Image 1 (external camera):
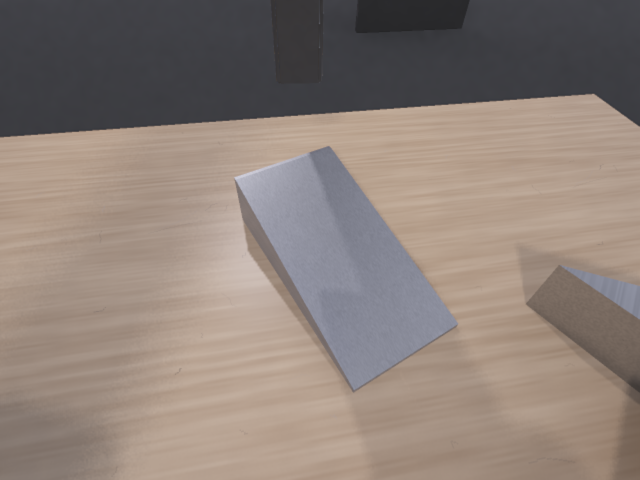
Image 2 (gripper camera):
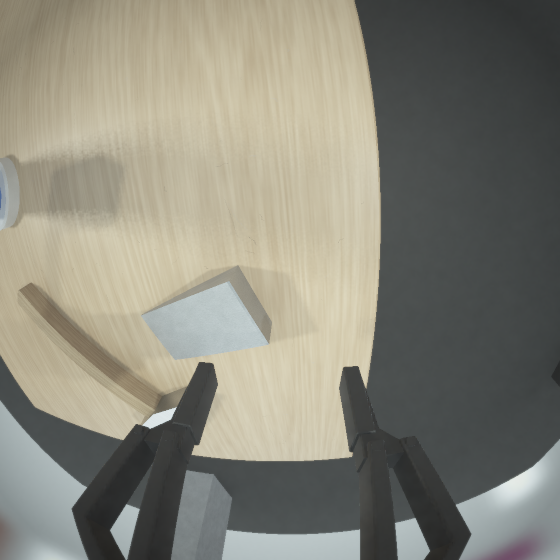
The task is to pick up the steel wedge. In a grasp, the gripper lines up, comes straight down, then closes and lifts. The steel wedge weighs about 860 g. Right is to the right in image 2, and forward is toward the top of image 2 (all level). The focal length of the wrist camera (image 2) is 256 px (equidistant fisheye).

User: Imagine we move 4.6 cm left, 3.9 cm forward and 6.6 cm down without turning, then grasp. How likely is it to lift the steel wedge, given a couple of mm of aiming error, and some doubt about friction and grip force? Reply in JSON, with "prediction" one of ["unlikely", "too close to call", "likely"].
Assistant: {"prediction": "unlikely"}

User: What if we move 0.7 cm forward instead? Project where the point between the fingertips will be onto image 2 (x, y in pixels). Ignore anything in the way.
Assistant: (277, 368)

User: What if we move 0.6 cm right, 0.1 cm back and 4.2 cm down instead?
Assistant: (290, 336)

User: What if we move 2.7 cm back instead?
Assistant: (277, 408)

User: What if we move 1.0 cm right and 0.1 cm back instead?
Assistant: (295, 379)

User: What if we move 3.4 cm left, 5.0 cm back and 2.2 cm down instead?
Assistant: (234, 400)

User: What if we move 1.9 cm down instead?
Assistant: (279, 355)

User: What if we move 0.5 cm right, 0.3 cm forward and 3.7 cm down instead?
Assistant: (288, 334)

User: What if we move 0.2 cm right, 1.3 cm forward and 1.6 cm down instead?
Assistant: (283, 341)
